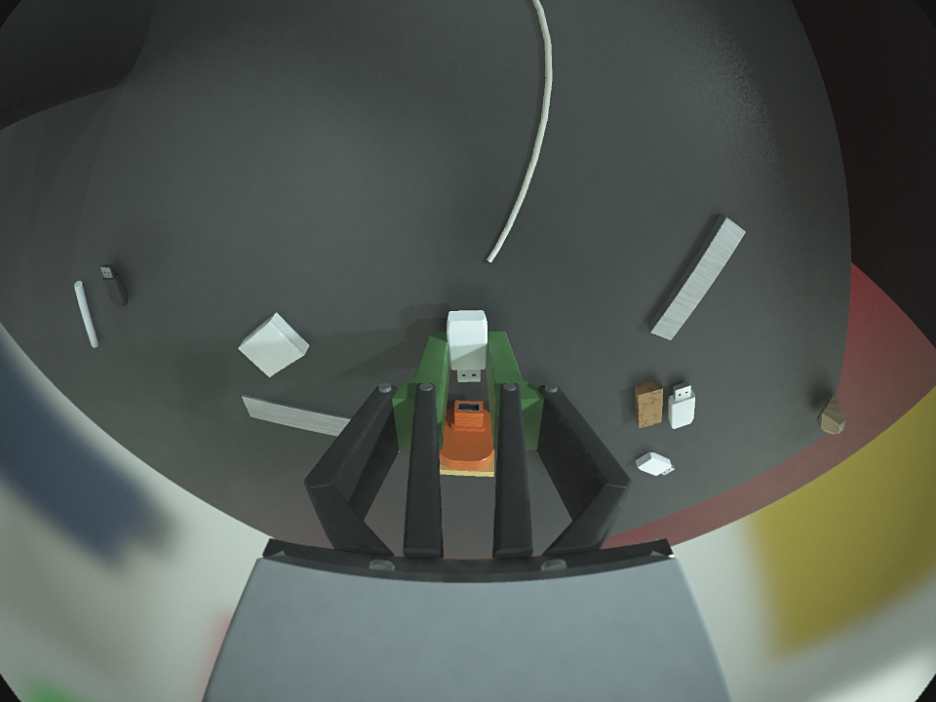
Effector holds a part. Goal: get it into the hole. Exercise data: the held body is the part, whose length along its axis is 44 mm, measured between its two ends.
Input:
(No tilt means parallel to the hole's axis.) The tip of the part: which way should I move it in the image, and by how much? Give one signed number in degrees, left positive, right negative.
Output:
2°
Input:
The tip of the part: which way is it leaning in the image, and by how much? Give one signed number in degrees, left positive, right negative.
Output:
-2°
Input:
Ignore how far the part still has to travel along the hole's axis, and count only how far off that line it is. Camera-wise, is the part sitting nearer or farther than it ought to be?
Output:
nearer
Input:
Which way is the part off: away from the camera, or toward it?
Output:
toward
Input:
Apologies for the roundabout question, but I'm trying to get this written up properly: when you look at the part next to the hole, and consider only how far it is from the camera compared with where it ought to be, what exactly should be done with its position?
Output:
Move it farther from the camera
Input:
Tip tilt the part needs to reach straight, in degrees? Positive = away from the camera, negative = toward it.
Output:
-4°
